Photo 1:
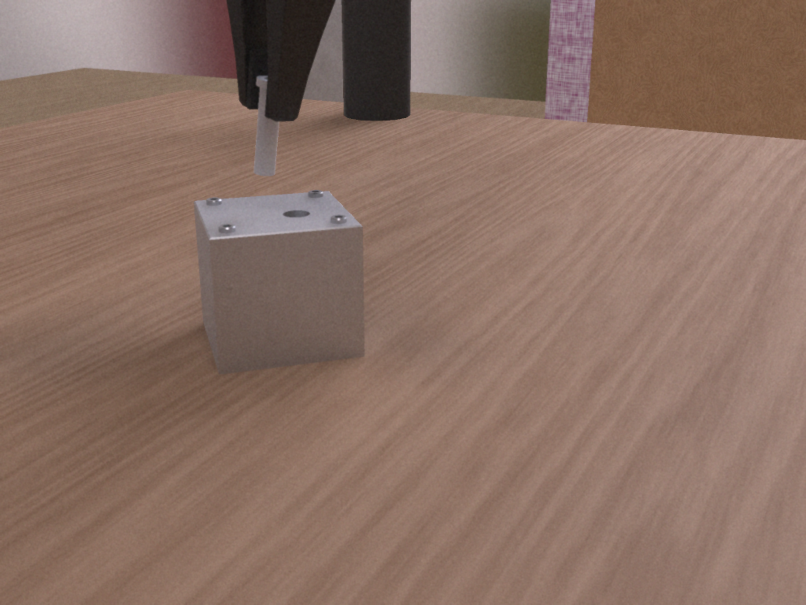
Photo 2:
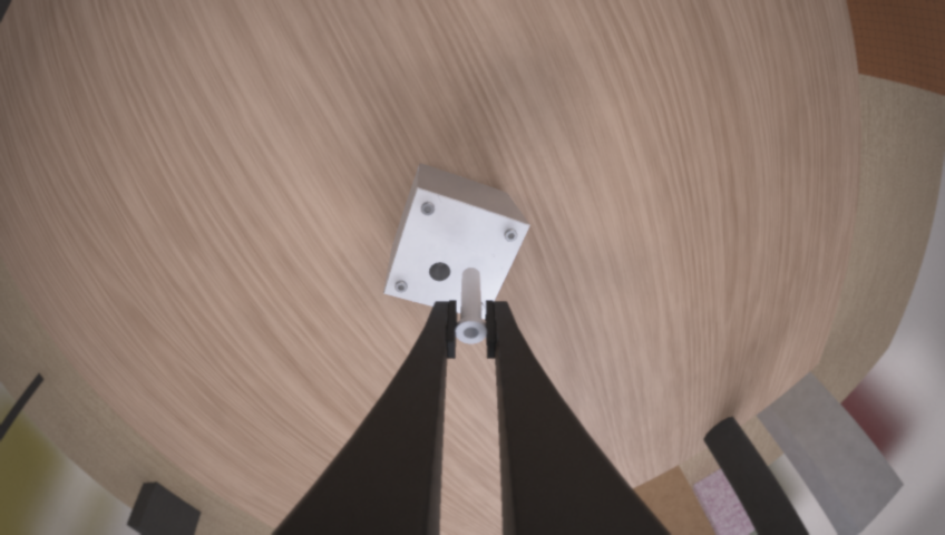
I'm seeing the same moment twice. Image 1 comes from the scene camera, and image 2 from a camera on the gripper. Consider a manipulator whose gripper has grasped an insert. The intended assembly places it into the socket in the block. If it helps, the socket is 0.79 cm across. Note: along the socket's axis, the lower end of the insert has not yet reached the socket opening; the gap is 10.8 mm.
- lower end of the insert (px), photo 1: (264, 172)
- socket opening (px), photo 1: (296, 213)
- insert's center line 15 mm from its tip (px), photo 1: (268, 121)
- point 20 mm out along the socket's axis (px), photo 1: (293, 144)
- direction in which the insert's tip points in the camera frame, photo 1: [-0.13, 0.91, 0.39]
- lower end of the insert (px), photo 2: (471, 275)
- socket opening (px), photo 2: (439, 271)
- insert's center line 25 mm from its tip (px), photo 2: (471, 327)
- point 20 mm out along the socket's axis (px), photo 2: (442, 303)
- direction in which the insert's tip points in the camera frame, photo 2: [0.00, -0.51, 0.86]
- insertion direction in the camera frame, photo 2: [-0.12, -0.44, 0.89]
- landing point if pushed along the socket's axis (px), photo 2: (467, 260)
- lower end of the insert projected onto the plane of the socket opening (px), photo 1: (266, 209)
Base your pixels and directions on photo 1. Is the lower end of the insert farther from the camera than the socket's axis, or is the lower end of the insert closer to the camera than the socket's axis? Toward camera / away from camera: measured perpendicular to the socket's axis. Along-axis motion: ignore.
farther
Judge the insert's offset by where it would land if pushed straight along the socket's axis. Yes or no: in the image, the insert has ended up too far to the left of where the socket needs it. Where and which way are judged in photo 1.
Yes
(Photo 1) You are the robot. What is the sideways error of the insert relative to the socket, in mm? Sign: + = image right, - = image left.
-8.7 mm
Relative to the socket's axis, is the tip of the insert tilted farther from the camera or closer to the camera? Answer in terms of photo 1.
farther
